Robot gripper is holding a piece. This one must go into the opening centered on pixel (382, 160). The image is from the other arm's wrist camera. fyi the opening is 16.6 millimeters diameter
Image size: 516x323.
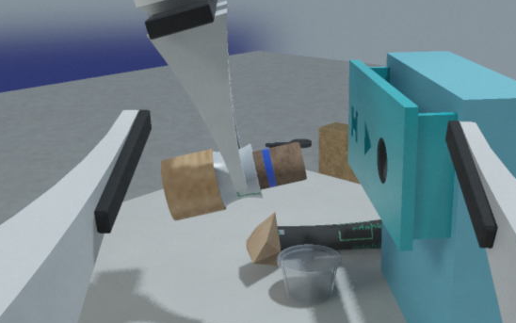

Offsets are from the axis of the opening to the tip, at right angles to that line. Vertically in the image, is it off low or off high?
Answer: High
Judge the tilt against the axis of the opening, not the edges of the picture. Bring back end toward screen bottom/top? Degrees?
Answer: Toward screen top, 10.3°
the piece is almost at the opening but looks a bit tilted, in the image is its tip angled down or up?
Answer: its tip is angled up.
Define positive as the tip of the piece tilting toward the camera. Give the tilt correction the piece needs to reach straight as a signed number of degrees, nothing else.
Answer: -3.5
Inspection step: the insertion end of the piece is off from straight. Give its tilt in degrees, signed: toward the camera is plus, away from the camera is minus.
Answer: 3.5°
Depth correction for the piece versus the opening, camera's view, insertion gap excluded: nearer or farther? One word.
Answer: nearer
